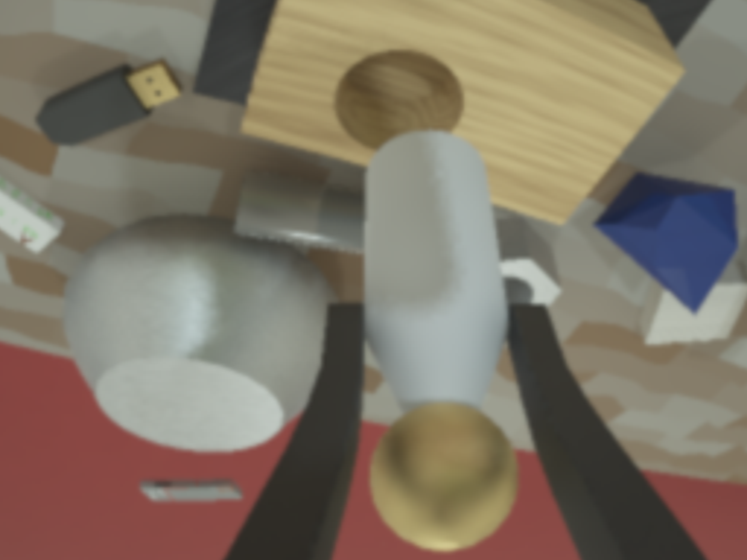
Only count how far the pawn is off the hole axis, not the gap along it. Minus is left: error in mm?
5.1 mm
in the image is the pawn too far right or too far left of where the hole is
too far right
